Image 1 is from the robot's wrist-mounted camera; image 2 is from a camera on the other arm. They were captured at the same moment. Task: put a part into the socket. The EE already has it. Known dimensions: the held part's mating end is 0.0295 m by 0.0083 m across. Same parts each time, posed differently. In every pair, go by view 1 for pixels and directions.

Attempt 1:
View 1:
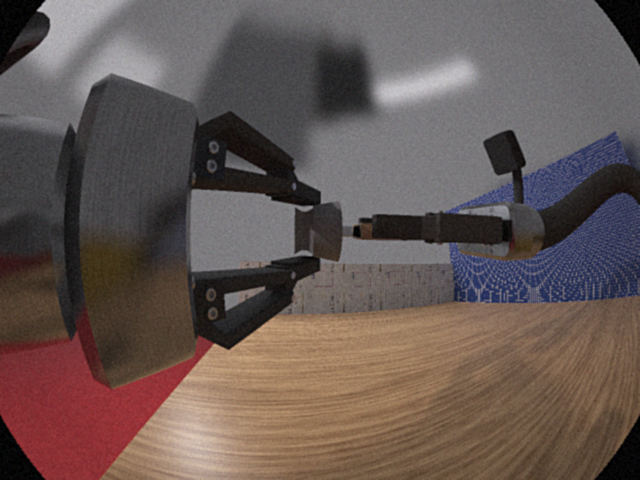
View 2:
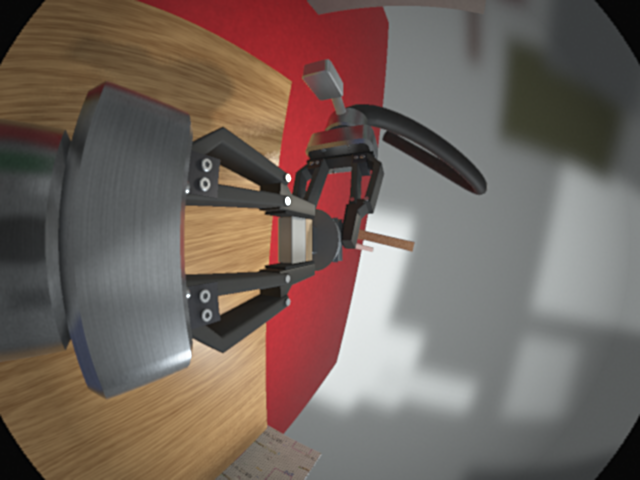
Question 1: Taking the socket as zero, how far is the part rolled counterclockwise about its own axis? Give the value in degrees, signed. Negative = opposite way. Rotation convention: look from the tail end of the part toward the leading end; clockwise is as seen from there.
0

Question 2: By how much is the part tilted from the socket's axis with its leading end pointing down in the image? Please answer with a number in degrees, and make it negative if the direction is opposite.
0

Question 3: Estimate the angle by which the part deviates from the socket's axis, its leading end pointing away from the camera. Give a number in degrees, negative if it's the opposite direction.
0

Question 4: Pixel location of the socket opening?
(356, 231)

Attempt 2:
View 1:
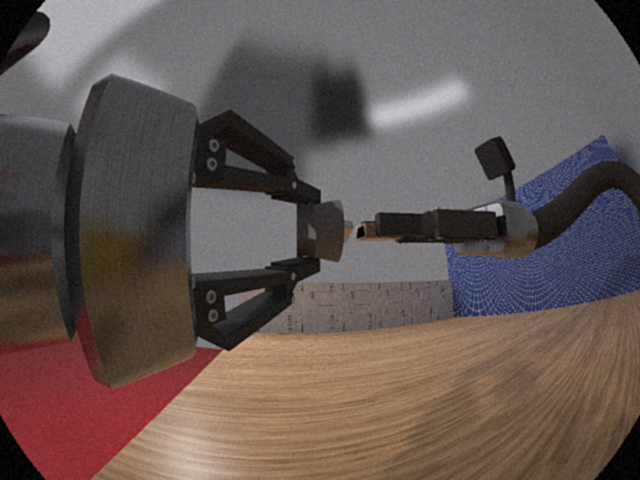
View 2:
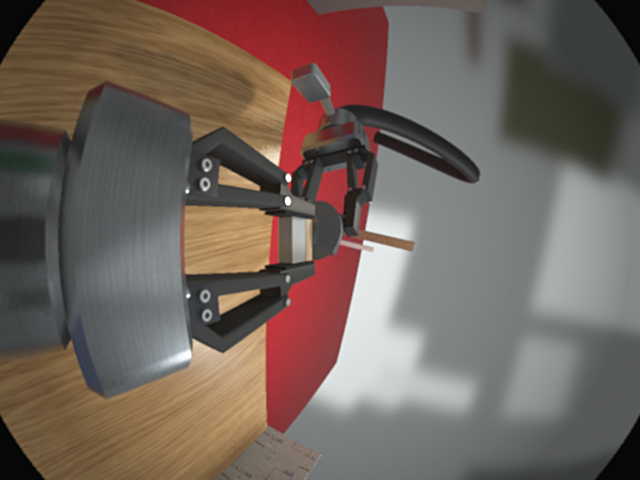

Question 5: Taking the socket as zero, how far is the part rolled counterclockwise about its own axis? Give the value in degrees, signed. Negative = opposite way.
21

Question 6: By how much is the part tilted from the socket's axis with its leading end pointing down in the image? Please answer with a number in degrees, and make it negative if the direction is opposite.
-1

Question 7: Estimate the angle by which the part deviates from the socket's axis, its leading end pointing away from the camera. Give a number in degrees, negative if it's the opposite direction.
2

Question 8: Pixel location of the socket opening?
(360, 232)
